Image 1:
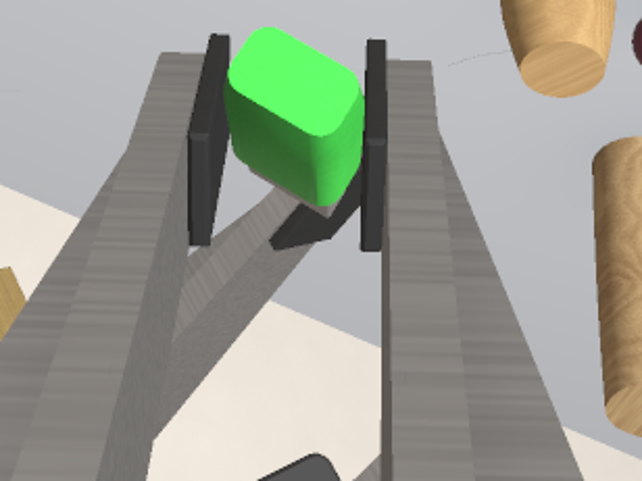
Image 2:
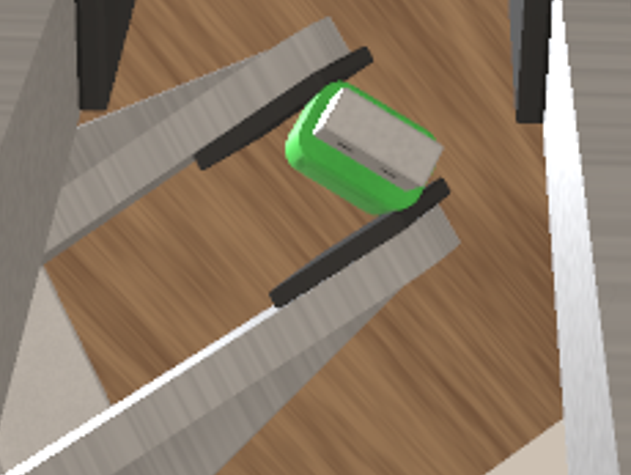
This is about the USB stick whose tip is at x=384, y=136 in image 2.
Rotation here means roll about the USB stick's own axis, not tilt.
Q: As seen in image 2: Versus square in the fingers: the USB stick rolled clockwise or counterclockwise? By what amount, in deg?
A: 28.8 degrees counterclockwise

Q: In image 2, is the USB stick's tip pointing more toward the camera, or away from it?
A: Toward
